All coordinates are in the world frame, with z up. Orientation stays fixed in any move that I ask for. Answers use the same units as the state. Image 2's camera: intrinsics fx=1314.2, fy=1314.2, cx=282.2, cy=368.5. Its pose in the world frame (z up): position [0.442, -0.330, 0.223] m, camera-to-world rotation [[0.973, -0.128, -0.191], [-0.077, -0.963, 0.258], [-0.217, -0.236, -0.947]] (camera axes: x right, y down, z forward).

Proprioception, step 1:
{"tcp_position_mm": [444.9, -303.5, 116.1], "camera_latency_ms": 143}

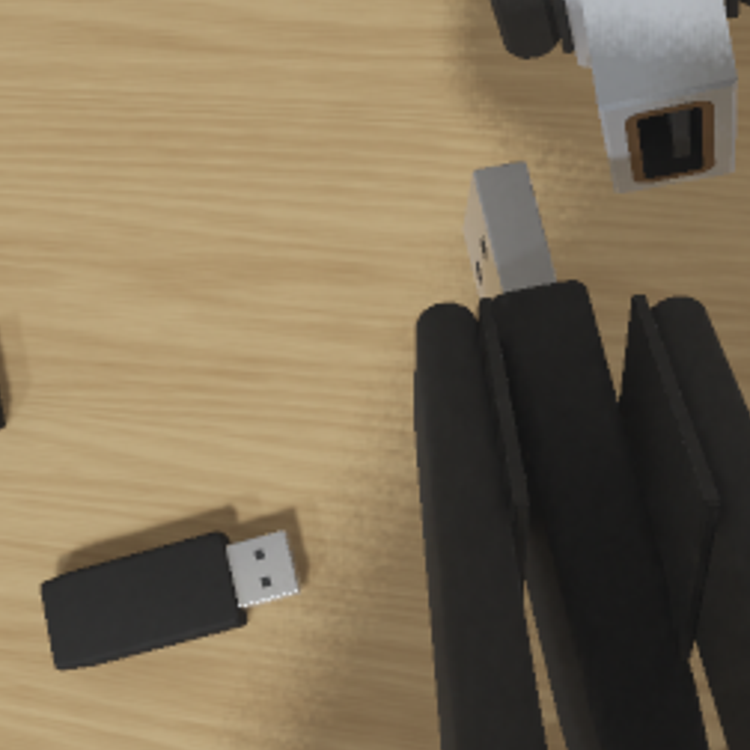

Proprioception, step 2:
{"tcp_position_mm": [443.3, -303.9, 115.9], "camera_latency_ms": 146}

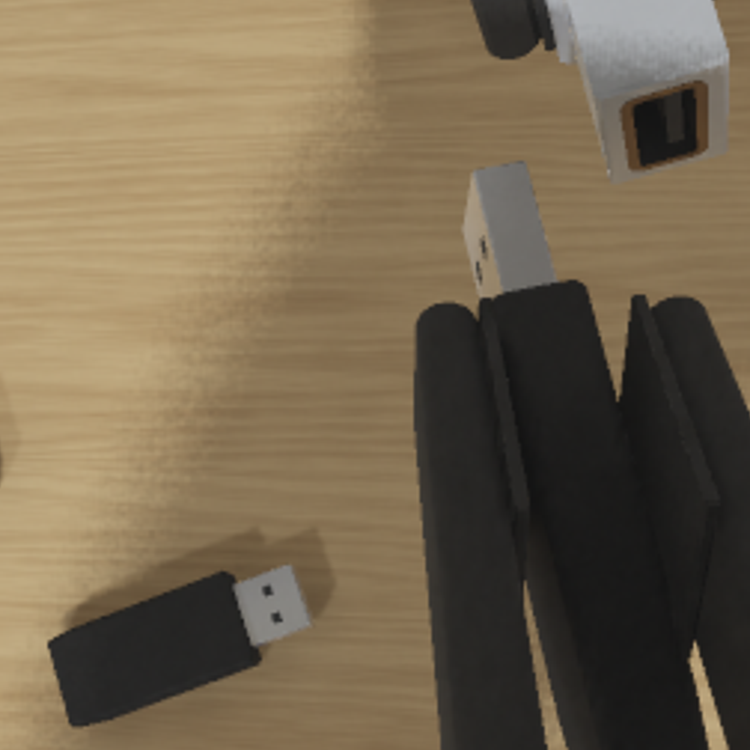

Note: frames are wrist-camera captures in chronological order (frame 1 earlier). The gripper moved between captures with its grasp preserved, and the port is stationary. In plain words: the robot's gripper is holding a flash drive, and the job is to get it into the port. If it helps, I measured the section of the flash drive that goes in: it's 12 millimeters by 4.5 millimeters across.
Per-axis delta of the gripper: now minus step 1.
[-1.6, -0.4, -0.2]
